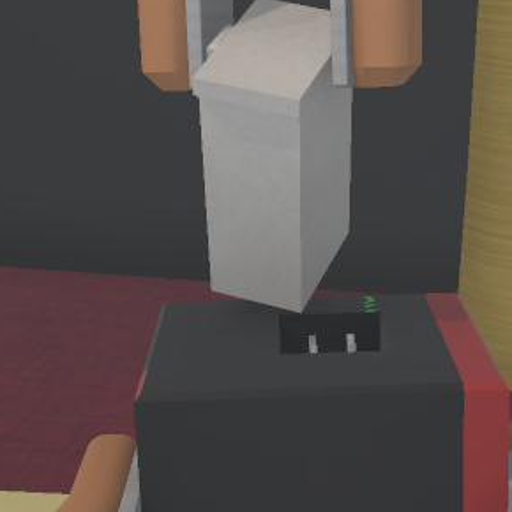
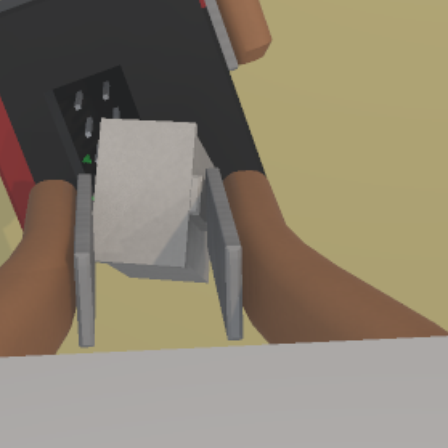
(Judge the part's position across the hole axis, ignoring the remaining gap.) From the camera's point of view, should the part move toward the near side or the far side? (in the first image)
Toward the near side.
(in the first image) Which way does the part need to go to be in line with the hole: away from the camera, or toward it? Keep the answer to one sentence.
It needs to go toward the camera.
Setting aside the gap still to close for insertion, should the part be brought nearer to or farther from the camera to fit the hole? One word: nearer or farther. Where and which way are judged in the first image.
nearer
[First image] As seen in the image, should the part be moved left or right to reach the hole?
Right
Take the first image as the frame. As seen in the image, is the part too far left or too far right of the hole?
Too far left
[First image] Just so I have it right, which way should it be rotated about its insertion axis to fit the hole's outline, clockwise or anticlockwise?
Anticlockwise
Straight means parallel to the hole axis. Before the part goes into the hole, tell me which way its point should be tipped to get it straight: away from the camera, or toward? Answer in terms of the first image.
Toward
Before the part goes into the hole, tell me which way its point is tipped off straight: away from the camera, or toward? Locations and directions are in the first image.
Away
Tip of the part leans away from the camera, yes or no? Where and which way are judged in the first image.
Yes
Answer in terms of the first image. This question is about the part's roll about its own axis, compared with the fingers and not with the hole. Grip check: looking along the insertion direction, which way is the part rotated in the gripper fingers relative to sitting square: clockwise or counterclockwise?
Clockwise
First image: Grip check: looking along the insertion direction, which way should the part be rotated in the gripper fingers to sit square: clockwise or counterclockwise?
Counterclockwise
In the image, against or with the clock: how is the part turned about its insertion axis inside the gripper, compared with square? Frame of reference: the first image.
with the clock
